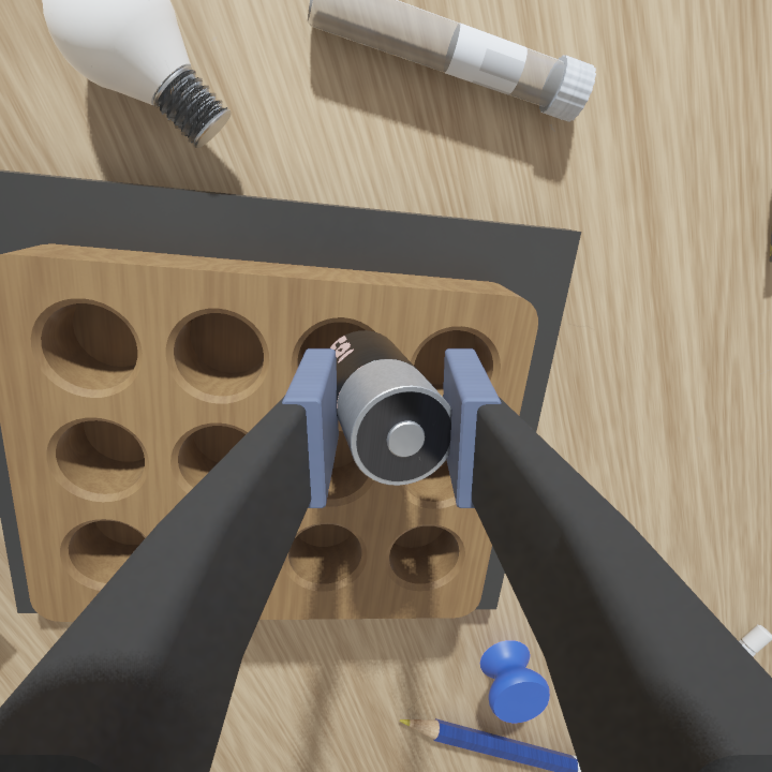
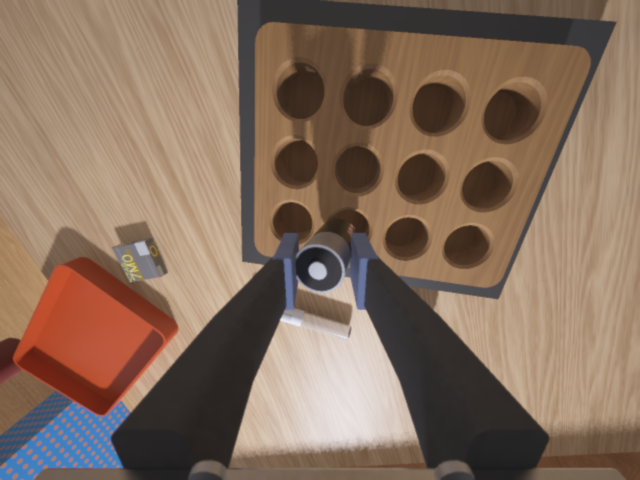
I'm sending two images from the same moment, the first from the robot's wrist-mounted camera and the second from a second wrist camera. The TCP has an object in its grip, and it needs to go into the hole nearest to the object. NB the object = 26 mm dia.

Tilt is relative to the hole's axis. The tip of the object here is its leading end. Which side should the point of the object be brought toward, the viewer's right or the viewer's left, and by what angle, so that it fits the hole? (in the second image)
The viewer's left, 7°
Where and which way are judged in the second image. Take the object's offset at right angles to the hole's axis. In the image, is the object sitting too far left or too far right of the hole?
Left
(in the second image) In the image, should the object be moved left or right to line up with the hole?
Right
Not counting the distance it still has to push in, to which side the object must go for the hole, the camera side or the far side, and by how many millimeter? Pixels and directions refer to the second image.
To the camera side, 2.4 mm.
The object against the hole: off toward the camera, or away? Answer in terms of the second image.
away
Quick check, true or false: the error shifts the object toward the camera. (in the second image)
False
